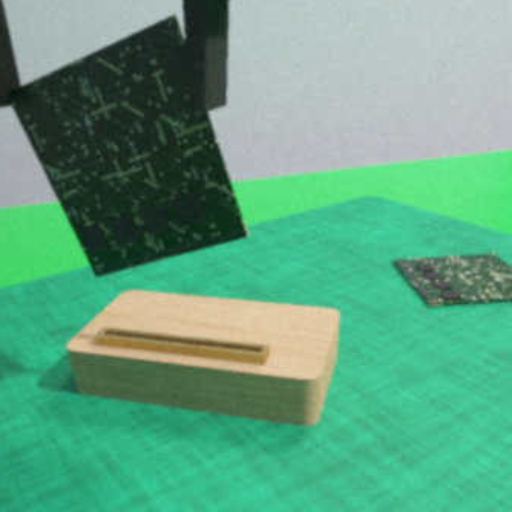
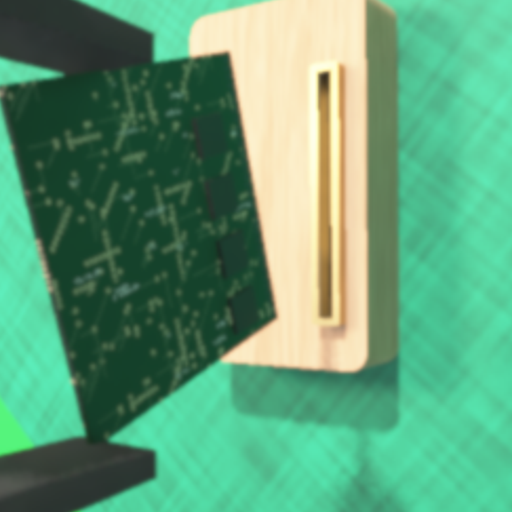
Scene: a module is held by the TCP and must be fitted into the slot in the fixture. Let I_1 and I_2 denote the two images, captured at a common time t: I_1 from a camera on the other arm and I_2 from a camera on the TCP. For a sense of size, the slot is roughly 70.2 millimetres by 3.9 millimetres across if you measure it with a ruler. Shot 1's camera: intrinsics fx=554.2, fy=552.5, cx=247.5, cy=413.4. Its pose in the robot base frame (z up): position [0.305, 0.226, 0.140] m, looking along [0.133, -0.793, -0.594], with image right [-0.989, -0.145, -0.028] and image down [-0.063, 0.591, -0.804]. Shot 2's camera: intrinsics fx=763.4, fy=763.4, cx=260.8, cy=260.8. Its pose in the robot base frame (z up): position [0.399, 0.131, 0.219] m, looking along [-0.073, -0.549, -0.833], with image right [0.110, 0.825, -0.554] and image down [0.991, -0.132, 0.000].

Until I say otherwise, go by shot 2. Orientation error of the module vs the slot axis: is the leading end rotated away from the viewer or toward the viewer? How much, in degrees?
3° away
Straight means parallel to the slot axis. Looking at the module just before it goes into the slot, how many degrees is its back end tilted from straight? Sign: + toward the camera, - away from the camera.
+3°
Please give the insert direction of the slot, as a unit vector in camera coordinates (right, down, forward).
[0.55, 0.00, 0.83]
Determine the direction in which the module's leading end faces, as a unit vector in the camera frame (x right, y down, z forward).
[0.53, -0.30, 0.80]
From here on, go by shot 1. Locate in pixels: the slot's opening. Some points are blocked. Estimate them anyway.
(180, 340)
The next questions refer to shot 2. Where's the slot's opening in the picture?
(324, 194)
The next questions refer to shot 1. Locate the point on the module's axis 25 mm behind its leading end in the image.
(140, 192)
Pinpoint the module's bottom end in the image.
(167, 258)
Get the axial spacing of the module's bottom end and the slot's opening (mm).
34.9
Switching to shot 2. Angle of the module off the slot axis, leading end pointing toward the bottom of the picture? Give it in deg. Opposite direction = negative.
-17
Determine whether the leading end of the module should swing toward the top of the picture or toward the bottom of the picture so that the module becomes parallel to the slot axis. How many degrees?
17° down
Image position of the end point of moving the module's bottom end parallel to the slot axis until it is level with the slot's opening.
(321, 199)
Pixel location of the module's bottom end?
(253, 190)
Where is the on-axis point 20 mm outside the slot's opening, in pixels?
(287, 188)
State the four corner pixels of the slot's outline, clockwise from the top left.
(317, 72), (329, 70), (331, 317), (319, 316)
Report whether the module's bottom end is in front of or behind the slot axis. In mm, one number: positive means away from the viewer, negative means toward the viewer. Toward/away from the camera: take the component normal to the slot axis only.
0.6
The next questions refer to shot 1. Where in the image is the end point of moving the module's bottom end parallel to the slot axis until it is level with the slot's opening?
(177, 338)
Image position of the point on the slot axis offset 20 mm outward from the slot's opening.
(175, 295)
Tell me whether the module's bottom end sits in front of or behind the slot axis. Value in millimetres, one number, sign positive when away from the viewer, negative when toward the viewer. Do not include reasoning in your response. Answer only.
1.4
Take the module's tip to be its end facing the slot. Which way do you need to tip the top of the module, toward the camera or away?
toward
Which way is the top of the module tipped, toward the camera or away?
away
